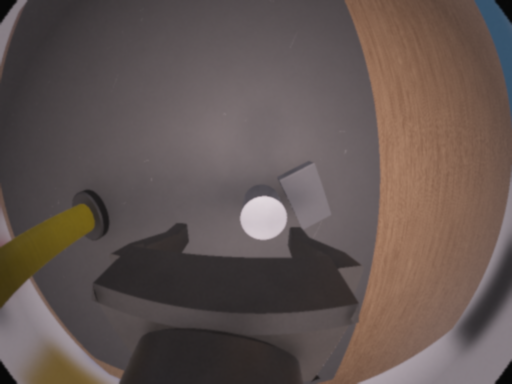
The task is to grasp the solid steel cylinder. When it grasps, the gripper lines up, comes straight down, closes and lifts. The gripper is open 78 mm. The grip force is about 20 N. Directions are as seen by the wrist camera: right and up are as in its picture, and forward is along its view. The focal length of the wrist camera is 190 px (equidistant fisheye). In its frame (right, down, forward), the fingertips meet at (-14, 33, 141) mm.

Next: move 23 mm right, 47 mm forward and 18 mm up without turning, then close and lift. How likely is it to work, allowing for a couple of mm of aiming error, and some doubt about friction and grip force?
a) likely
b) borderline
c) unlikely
b
